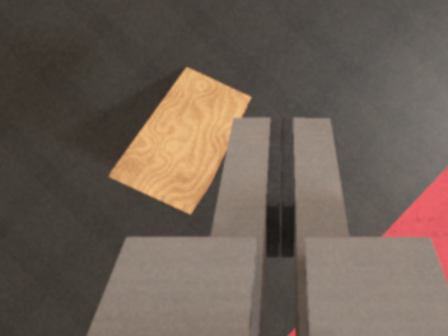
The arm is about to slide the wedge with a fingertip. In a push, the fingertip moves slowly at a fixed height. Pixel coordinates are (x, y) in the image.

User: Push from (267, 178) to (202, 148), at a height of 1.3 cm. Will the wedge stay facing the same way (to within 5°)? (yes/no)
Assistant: yes
